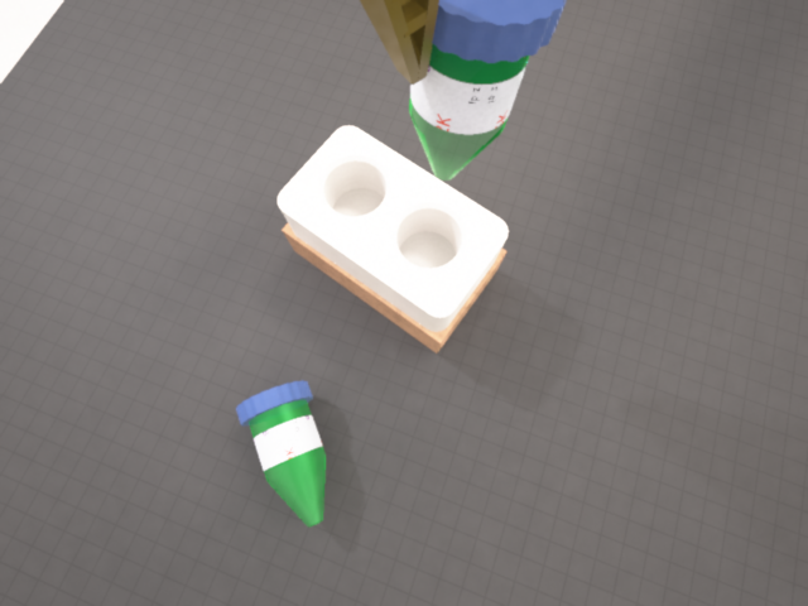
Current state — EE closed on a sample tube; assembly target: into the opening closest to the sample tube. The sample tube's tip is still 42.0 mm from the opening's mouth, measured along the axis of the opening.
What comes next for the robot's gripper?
Swing the sample tube's tail end 4° left and 10° to the near side, pivoting on its tip. Move the sample tube 2.2 mm left and 0.6 mm to the far side. Then guide it straight in.
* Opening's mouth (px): (429, 235)
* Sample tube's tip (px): (444, 172)
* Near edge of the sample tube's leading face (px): (443, 180)
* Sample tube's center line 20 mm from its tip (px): (458, 111)
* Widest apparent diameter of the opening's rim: 67 px
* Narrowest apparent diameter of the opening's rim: 61 px
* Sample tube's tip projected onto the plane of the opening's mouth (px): (435, 237)
